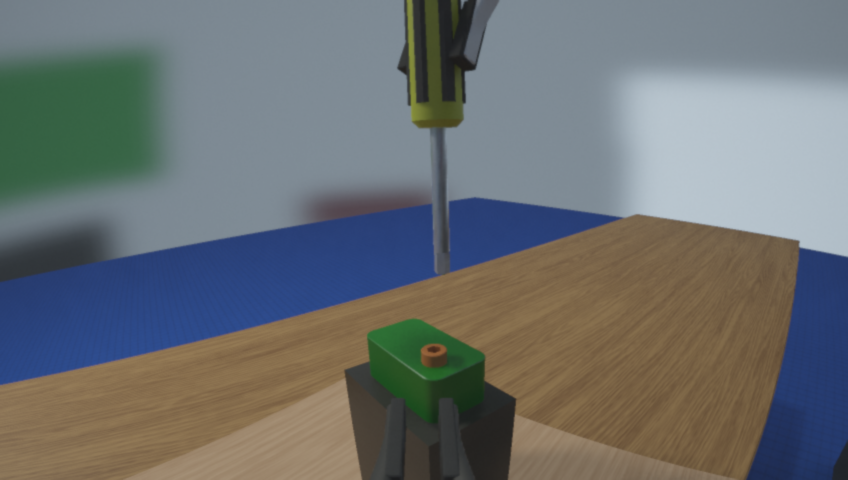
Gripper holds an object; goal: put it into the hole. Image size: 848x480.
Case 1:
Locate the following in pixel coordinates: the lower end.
[442, 272]

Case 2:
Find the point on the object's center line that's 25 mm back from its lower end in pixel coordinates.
[440, 217]

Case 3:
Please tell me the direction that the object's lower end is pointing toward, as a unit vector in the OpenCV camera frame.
[0.04, 0.97, 0.22]

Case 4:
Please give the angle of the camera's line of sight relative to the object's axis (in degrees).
71.8

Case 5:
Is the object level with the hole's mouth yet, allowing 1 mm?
no

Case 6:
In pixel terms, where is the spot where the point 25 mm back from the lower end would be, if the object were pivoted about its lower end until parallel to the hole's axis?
[440, 217]

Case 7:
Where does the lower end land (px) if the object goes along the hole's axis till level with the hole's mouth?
[444, 347]

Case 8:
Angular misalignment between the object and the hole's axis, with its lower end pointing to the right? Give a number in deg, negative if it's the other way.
0.0

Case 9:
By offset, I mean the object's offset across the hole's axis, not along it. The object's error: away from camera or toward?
Away from the camera.

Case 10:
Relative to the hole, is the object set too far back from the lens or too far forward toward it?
Too far back from the lens, 1.8 mm.

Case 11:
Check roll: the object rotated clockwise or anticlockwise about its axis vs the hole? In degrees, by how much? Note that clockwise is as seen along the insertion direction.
Can't tell exactly from this view: somewhere between 6.0° clockwise and 25.0° anticlockwise. A closer look or another angle would help.

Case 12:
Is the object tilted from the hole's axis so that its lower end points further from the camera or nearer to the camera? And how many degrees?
0.0°

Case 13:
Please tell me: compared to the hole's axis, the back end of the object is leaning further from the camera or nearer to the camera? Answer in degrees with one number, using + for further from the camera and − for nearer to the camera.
0.0

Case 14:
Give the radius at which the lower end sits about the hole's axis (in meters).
0.0051
